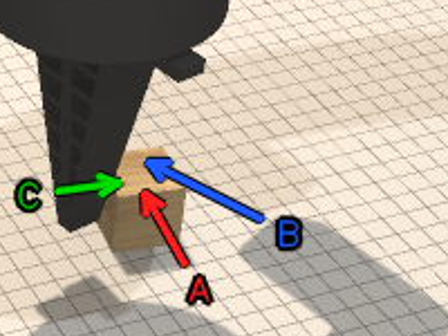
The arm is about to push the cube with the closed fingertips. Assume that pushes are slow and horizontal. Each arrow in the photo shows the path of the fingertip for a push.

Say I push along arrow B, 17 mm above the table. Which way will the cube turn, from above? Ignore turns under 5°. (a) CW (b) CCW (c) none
b

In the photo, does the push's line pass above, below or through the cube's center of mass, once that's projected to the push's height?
Above it

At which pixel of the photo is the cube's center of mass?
(137, 199)

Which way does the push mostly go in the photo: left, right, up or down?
left

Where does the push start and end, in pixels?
From (260, 218) to (149, 162)
